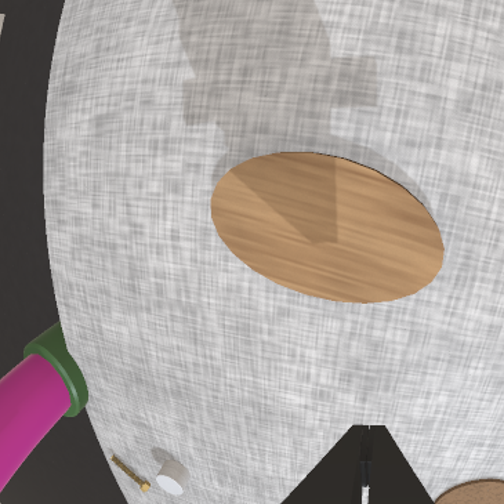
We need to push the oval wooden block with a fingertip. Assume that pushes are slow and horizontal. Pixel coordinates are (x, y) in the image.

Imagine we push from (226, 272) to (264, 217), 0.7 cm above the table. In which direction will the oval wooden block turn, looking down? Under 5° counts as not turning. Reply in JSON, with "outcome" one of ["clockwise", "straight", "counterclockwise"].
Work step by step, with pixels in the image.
In the image, it goes mostly up.
The center of mass is at (324, 227).
The push's line passes left of the center of mass.
Pushing up, left of the center of mass, turns it clockwise.
Answer: {"outcome": "clockwise"}
